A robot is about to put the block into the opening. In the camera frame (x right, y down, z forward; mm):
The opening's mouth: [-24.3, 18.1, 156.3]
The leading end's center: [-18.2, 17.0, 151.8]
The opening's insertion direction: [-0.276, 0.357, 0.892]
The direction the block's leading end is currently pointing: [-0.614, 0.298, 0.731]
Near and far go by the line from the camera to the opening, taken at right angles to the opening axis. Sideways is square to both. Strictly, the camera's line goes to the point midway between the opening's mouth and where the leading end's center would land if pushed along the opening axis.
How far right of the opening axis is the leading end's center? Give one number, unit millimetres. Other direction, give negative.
4.4
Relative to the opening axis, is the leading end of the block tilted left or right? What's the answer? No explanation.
Left
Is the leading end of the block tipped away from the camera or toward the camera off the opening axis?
Toward
